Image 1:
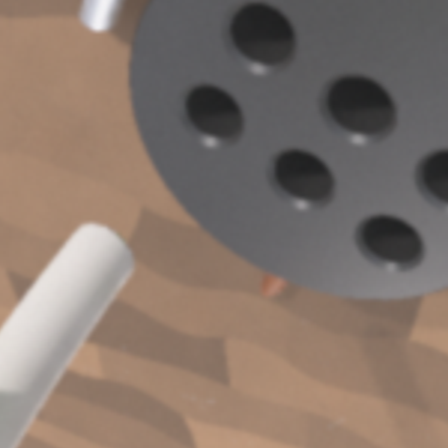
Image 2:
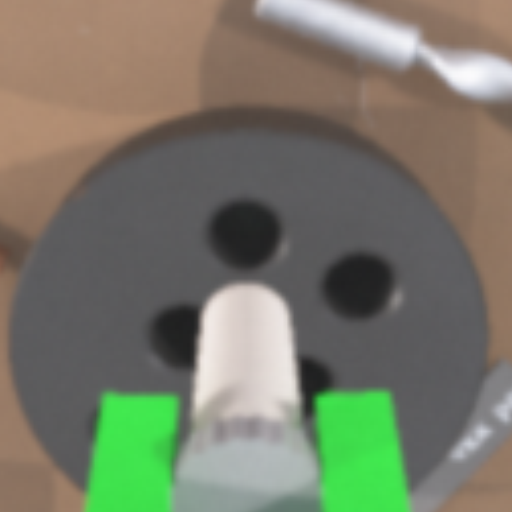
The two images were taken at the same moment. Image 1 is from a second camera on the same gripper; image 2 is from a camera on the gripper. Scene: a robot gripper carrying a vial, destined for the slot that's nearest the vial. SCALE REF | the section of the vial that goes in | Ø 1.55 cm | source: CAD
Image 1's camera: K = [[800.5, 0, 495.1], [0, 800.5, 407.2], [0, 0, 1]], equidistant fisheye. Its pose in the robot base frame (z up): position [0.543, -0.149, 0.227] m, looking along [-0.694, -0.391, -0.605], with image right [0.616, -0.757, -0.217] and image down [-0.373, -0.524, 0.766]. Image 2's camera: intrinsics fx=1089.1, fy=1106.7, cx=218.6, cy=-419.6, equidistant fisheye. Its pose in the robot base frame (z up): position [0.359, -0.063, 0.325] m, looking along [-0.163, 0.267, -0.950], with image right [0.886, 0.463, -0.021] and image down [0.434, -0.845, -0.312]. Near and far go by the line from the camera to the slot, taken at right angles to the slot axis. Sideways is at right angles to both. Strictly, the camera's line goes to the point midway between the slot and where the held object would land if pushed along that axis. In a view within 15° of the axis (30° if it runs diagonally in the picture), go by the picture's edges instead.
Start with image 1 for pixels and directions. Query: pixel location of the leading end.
(106, 248)
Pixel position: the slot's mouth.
(210, 115)
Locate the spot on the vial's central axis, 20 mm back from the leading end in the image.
(58, 313)
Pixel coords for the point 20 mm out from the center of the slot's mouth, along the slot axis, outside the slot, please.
(173, 158)
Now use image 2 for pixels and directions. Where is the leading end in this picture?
(246, 320)
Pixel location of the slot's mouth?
(245, 238)
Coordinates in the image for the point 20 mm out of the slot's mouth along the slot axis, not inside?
(245, 262)
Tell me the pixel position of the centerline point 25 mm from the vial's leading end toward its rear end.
(246, 370)
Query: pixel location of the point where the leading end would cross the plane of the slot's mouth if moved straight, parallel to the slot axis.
(245, 243)
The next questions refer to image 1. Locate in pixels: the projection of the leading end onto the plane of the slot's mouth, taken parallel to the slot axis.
(215, 116)
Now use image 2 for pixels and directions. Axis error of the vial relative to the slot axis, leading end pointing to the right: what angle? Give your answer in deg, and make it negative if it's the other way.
0
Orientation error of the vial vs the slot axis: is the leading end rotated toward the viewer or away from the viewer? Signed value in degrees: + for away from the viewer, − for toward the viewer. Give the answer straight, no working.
0
